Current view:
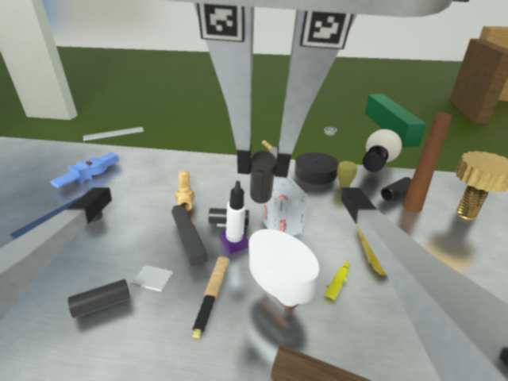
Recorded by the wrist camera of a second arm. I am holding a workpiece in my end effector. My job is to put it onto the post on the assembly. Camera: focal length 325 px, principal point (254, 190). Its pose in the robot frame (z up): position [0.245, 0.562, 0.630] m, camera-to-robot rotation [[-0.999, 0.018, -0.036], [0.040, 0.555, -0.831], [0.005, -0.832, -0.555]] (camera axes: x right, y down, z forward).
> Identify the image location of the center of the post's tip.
(238, 182)

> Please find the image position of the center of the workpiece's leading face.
(260, 194)

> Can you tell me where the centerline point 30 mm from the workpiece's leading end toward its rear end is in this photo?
(262, 169)

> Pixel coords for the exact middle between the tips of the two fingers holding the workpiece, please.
(262, 171)

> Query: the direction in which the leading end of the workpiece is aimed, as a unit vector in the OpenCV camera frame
[-0.02, 0.55, 0.83]

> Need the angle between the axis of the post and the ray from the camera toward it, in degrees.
49°

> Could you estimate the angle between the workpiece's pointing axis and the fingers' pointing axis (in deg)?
0°

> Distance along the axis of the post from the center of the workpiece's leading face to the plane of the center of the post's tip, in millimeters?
6 mm

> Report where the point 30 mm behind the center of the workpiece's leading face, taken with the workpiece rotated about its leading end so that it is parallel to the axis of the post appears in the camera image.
(265, 161)

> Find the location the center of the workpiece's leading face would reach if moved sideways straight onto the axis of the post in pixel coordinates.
(238, 176)

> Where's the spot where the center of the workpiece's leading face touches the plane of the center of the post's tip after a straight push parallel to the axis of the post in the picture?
(260, 200)

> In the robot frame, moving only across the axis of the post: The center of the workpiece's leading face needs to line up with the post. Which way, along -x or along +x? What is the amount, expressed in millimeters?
+x, 16 mm

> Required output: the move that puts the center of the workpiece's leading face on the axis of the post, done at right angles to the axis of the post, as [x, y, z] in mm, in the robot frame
[16.2, -19.2, 4.1]

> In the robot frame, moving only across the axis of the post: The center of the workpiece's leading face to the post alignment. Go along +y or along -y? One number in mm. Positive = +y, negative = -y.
-19

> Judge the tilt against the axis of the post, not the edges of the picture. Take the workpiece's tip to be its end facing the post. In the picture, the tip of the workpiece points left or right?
right

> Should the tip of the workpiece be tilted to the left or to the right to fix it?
The tip should be tilted to the left.

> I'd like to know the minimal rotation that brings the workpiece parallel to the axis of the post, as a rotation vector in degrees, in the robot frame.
[14, -4, 2]

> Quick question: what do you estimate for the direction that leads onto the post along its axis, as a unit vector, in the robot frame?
[0.07, -0.15, -0.99]

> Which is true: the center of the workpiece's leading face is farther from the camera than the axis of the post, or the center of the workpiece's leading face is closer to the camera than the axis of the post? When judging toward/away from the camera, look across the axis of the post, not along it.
closer

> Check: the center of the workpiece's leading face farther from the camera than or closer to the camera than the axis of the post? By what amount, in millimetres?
closer, 18 mm

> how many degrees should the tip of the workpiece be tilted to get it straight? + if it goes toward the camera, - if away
+14°

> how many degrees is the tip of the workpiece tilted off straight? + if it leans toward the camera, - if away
-14°
